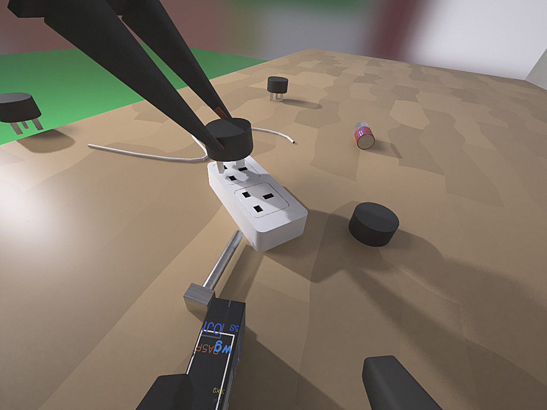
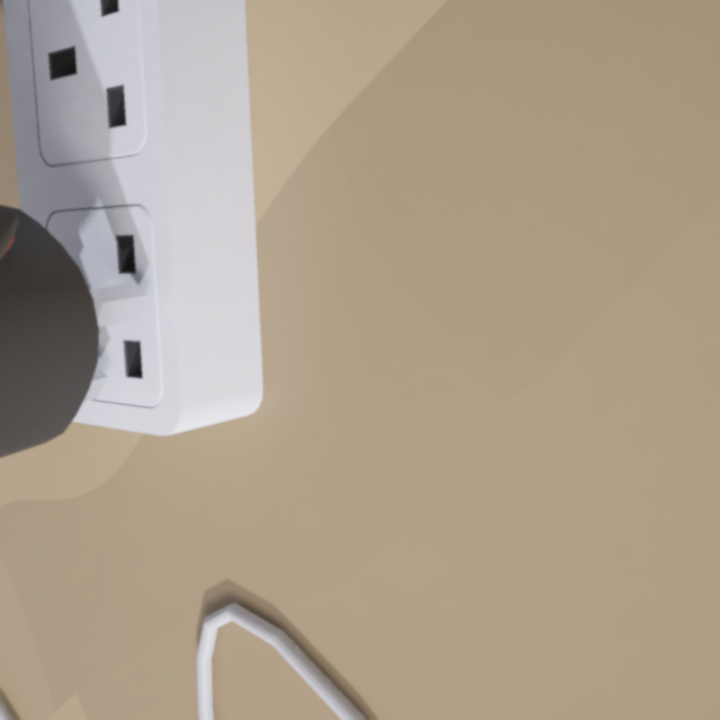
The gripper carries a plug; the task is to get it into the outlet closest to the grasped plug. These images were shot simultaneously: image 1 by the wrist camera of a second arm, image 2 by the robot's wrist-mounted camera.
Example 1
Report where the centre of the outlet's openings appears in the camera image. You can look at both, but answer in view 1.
x=236, y=170

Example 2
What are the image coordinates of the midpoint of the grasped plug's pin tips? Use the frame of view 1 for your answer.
x=233, y=166

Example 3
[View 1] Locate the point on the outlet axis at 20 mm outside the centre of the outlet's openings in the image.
x=236, y=153

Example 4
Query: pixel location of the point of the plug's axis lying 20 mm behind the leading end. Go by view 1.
x=230, y=148

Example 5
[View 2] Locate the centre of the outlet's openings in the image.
x=101, y=306

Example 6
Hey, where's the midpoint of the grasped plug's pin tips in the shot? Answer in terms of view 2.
x=88, y=313

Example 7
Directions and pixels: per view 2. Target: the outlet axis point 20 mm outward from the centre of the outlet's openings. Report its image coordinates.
x=16, y=314

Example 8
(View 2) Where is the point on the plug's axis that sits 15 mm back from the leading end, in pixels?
x=30, y=323

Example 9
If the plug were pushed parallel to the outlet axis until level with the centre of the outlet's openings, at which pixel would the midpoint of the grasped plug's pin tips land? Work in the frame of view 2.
x=108, y=311

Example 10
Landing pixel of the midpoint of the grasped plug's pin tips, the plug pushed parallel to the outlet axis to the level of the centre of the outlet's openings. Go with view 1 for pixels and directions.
x=234, y=170

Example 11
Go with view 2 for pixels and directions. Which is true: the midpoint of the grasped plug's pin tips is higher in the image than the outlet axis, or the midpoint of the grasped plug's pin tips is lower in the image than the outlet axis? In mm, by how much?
1 mm lower

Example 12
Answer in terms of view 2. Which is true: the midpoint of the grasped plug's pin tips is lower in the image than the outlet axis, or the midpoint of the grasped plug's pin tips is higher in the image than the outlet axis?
lower

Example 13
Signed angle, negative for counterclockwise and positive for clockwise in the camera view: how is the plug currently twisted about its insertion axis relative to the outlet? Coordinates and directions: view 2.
39°

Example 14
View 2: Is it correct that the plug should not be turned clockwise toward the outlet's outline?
Yes

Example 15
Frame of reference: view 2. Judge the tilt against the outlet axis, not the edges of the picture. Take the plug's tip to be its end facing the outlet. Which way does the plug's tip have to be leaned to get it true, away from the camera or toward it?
Toward

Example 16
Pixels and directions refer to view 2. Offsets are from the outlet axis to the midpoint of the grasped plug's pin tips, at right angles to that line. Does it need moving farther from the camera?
Yes.
